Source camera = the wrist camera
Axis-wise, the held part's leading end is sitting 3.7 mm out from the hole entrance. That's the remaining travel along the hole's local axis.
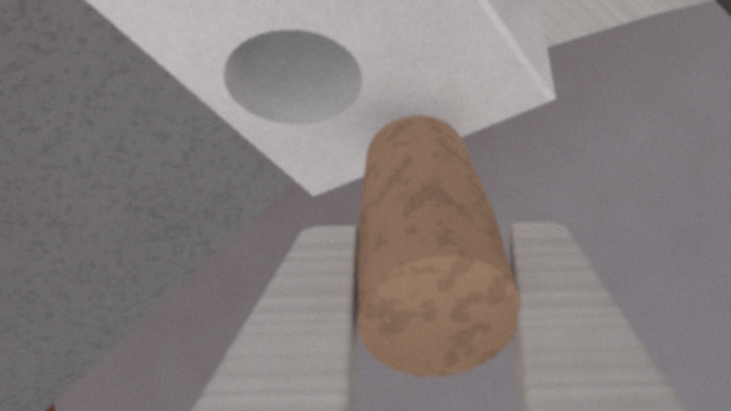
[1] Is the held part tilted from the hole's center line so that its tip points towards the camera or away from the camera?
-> away
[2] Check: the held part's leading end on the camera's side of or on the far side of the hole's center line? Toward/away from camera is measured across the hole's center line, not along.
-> far side
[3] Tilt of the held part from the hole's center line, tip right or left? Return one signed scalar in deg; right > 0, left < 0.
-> -1.6
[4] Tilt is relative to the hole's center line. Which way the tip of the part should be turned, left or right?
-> It should be turned to the right.
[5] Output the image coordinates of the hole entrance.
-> [293, 79]
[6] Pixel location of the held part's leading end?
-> [416, 157]
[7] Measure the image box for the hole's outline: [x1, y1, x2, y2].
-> [223, 29, 362, 124]
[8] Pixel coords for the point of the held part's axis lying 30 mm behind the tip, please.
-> [440, 319]
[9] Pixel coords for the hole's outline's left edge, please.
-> [224, 79]
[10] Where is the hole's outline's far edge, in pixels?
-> [297, 124]
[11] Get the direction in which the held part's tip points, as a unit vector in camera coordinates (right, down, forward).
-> [-0.12, -0.58, 0.81]
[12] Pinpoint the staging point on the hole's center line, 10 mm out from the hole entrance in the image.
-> [291, 143]
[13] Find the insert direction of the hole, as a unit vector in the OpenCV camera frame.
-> [-0.08, -0.79, 0.61]
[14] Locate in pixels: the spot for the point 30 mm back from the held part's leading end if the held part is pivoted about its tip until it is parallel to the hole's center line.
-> [429, 369]
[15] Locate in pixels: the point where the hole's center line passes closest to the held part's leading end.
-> [292, 102]
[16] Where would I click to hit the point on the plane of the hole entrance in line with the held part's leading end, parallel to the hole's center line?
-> [414, 136]
